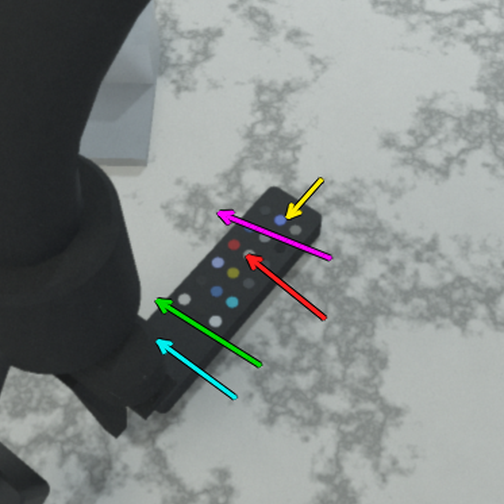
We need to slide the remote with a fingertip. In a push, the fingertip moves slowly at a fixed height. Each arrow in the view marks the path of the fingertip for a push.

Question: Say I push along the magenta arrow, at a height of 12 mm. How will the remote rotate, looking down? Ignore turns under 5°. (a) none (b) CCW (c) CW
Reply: b
